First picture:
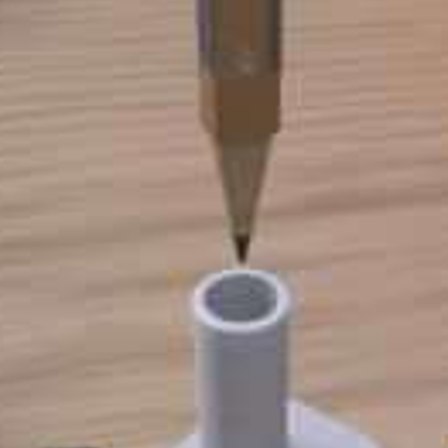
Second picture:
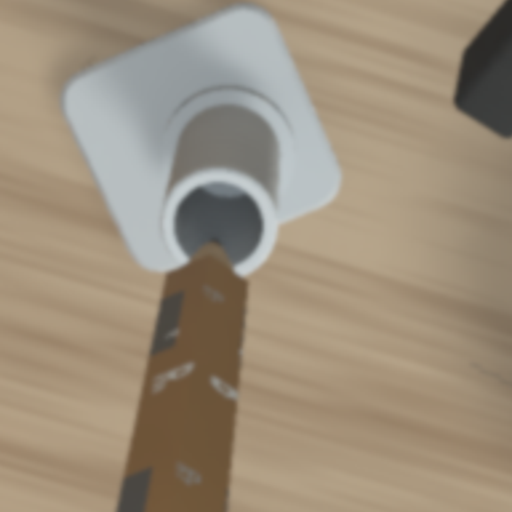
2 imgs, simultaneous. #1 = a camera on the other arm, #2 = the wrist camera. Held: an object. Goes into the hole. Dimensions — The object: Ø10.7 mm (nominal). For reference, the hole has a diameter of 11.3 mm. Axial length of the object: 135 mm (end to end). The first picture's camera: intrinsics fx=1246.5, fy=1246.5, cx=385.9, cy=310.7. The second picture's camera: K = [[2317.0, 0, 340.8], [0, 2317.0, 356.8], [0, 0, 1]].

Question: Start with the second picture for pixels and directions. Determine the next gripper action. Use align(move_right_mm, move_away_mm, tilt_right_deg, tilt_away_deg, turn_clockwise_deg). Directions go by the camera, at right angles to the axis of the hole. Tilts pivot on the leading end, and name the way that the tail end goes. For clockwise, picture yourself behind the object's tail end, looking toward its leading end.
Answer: align(0.3, -0.1, 0, 0, 0)
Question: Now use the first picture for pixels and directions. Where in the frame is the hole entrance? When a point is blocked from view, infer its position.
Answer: [241, 297]
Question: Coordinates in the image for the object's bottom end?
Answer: [242, 260]
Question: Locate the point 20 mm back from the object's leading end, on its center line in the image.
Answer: [240, 145]
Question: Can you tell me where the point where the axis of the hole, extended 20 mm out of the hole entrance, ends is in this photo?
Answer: [239, 188]
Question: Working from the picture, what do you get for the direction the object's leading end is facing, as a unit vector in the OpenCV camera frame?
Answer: [-0.07, 0.75, 0.66]
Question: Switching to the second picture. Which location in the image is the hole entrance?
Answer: [218, 225]
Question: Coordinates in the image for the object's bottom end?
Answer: [214, 242]
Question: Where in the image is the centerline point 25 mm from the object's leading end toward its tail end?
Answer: [204, 305]
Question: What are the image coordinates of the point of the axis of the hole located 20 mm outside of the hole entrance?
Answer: [211, 272]
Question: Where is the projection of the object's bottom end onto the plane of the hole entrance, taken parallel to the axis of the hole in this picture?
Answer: [216, 226]
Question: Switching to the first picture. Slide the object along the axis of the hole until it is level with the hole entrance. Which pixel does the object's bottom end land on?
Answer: [242, 296]
